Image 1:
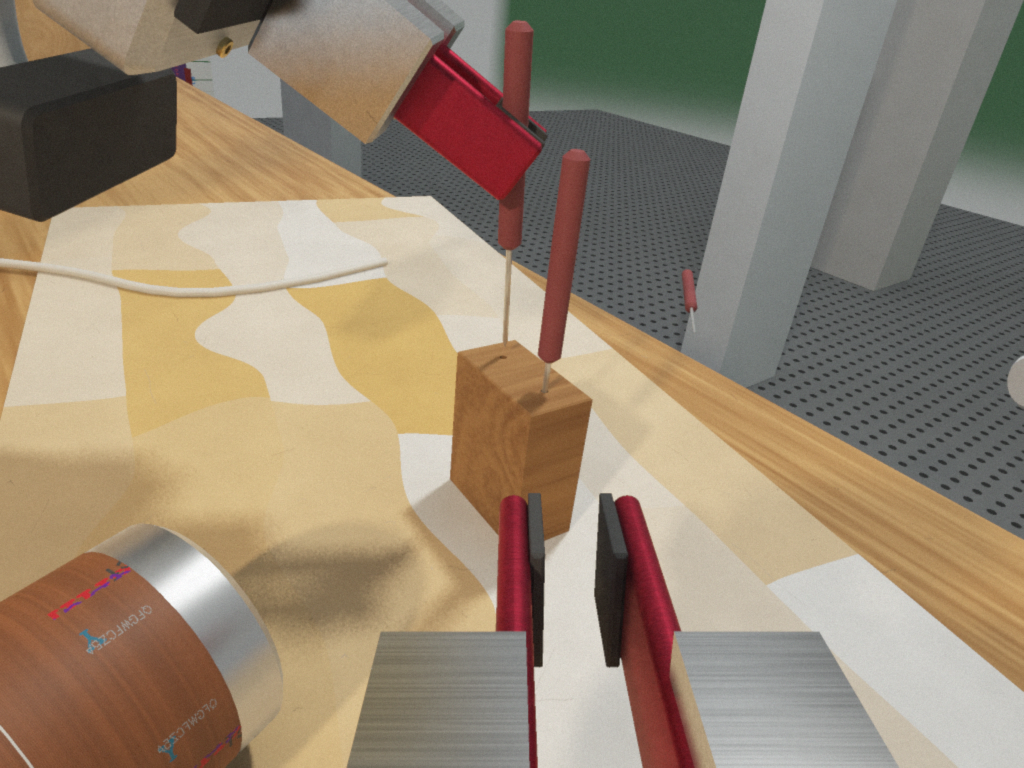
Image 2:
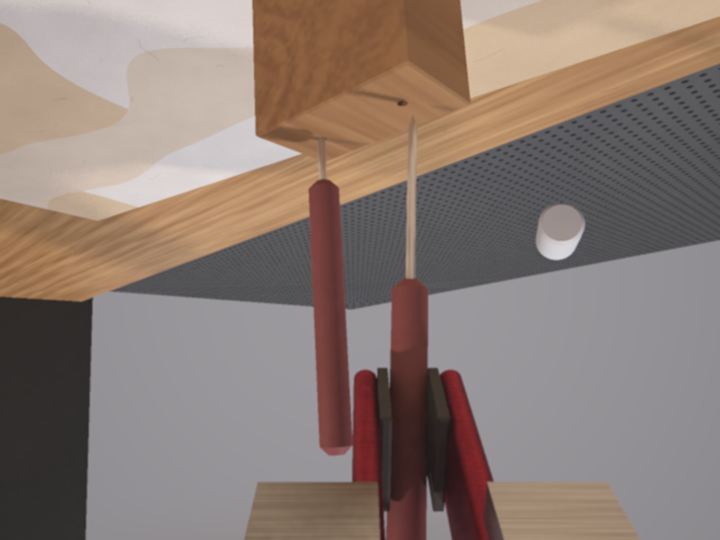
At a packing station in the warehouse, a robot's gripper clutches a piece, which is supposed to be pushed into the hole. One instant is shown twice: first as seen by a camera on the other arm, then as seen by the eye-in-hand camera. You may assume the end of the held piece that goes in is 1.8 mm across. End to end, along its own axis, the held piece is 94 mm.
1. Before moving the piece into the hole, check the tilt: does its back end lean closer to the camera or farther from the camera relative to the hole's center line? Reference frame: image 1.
closer
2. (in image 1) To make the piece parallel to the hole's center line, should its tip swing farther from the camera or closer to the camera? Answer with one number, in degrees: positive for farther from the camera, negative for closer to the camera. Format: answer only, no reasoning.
-5
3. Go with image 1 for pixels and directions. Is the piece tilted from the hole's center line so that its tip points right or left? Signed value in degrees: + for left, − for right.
-3
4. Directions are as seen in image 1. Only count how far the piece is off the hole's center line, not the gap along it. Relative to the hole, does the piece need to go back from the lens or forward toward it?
Forward toward the lens, 2 mm.
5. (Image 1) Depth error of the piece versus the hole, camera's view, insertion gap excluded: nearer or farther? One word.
farther
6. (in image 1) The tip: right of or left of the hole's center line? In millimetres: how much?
0 mm
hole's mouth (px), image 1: (503, 357)
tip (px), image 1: (504, 347)
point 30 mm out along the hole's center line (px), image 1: (512, 269)
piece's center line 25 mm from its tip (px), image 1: (508, 276)
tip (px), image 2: (412, 115)
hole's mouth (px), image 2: (402, 103)
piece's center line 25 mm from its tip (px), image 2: (411, 233)
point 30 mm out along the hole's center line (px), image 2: (413, 246)
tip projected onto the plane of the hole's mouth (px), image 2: (411, 103)
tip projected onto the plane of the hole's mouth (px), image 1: (504, 354)
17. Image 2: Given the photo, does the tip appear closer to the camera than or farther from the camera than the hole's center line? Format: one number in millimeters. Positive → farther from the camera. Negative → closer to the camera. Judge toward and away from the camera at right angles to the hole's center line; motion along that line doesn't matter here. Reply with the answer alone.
0
